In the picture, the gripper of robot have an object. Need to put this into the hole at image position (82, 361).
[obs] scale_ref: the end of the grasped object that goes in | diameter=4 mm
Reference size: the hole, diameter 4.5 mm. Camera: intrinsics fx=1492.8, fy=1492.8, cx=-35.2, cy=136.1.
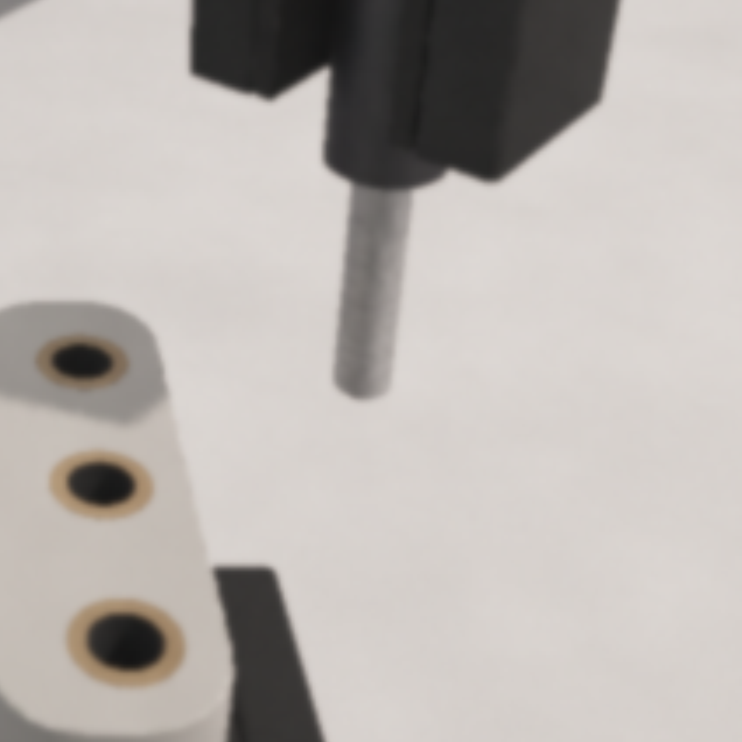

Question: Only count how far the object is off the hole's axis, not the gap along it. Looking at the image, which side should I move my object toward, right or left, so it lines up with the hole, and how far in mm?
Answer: Left, 19.5 mm

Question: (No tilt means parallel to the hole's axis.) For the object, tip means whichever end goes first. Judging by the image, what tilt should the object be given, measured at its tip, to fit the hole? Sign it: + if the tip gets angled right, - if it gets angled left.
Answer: -2°

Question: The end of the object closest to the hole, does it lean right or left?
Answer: It leans right.

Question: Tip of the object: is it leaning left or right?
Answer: Right.
